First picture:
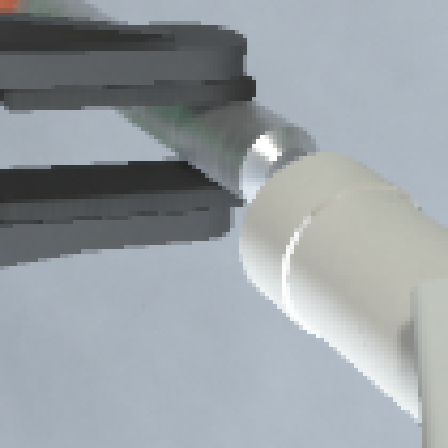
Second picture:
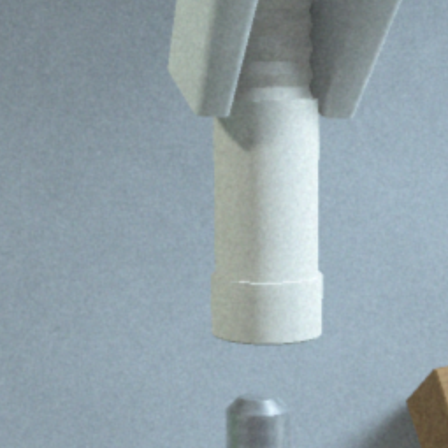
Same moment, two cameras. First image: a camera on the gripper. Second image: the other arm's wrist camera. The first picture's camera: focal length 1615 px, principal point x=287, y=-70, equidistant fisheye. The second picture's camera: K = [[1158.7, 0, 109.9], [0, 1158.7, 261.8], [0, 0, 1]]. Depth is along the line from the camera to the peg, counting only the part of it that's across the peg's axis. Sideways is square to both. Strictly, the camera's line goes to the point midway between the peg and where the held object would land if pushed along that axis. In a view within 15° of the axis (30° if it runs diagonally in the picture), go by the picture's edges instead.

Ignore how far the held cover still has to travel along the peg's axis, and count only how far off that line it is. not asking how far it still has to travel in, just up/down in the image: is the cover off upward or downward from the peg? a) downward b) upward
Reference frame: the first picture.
a

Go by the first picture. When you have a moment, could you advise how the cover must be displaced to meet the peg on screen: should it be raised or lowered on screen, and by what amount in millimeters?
Raised, 3.0 mm

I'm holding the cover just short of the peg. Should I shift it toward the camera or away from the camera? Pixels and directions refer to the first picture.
I should shift it away from the camera.

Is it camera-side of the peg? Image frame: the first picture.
Yes.

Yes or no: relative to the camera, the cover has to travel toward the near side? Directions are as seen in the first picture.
No

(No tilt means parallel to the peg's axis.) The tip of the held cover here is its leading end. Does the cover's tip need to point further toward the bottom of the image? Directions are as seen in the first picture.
Yes

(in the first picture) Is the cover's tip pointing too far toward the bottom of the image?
No

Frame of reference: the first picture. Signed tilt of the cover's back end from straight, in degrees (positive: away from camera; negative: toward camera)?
-4°
